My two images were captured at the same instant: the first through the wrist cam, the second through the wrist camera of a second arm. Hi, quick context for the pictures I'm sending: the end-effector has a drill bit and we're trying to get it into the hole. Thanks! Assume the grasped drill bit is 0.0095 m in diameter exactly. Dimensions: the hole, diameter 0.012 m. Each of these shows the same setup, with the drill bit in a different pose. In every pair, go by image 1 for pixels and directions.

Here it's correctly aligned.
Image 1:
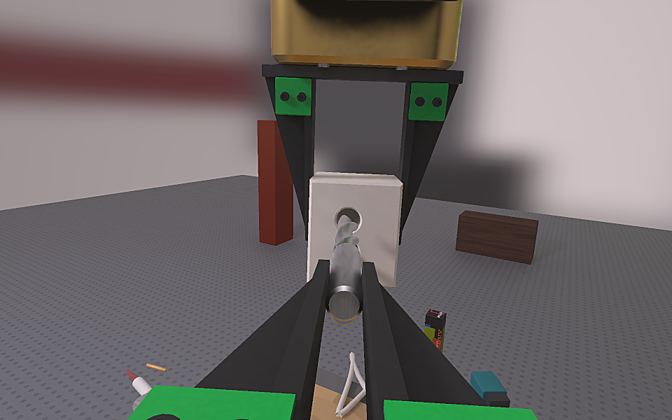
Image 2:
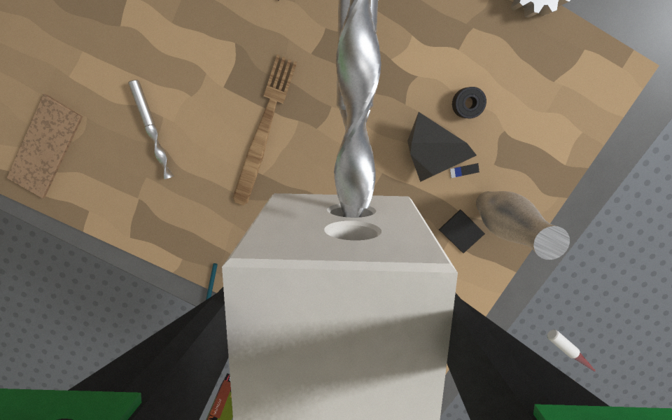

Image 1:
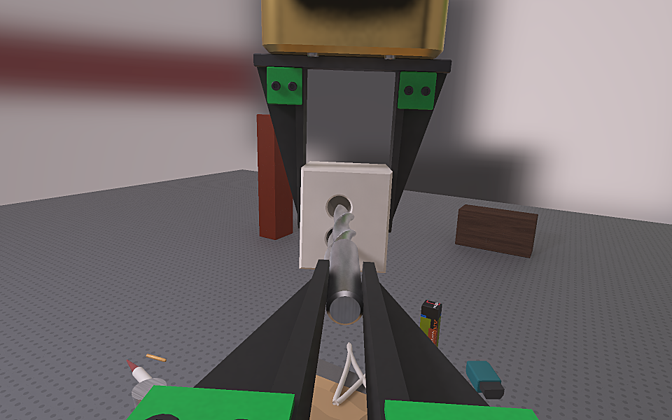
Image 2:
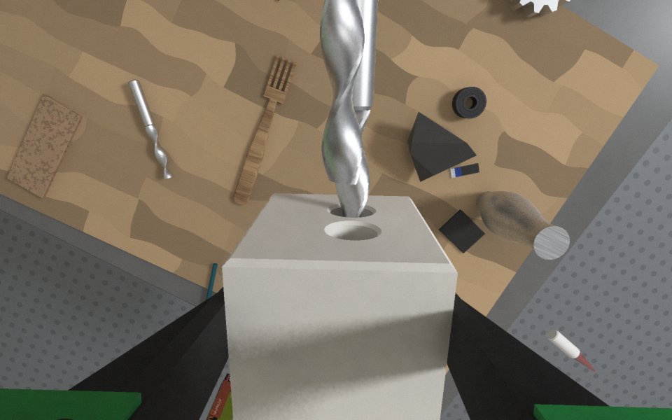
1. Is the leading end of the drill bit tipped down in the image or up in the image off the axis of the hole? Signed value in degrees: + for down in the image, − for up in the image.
-3
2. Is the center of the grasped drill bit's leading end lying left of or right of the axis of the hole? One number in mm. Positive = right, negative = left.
2.7
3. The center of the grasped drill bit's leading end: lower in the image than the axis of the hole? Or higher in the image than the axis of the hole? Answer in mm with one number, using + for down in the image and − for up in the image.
0.1
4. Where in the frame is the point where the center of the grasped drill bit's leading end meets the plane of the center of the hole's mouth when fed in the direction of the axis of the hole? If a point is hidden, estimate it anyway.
(344, 207)

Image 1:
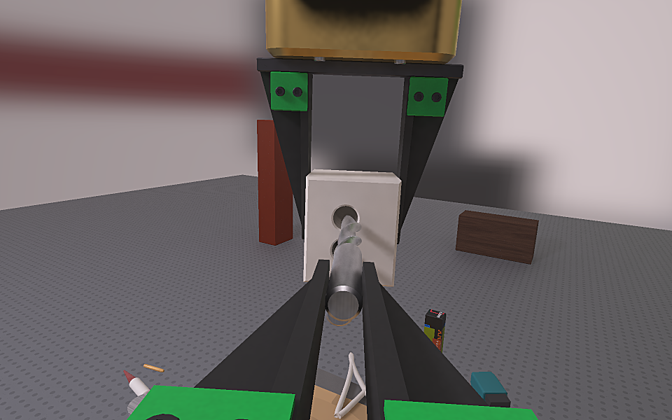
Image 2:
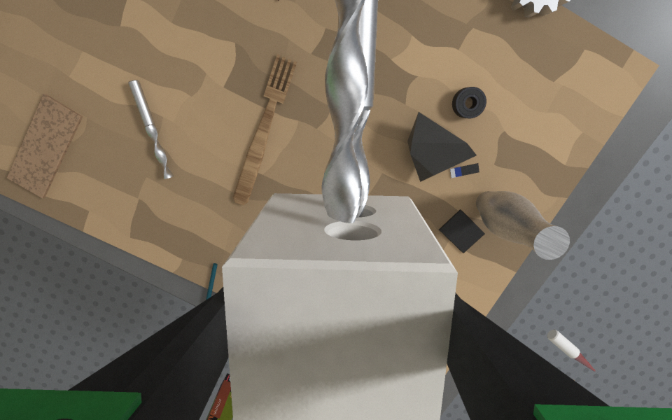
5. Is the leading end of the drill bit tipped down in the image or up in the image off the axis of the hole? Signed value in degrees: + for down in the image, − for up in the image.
0
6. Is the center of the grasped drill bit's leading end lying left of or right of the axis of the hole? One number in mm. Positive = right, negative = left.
3.0
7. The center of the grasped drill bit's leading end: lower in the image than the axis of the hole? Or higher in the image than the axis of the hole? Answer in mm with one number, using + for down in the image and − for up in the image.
1.9
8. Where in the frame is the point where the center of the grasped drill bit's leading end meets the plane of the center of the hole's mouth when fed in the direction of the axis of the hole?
(351, 222)
